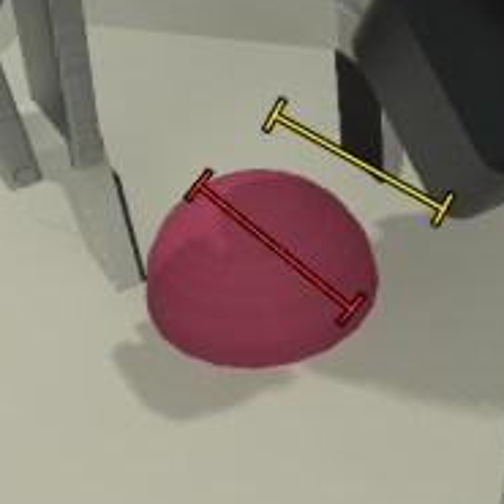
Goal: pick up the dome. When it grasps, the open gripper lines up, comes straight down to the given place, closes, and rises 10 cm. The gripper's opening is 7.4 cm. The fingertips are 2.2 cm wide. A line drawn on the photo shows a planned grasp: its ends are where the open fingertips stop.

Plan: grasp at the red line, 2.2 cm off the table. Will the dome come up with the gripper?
No
